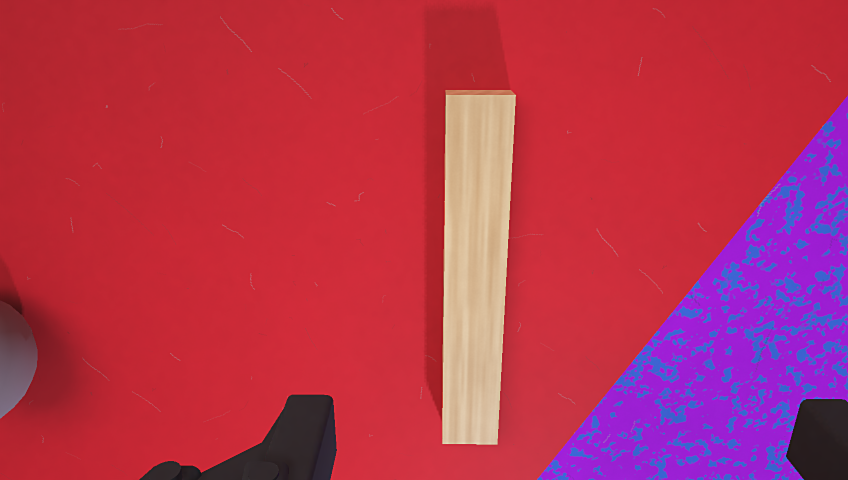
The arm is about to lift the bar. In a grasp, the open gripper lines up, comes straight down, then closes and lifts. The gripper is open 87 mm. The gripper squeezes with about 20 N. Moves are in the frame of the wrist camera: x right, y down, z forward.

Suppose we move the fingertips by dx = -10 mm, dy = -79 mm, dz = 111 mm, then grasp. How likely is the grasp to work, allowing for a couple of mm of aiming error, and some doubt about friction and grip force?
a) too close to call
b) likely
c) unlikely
b

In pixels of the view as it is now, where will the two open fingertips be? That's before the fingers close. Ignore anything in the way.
(353, 126) and (582, 126)

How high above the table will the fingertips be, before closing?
7 mm
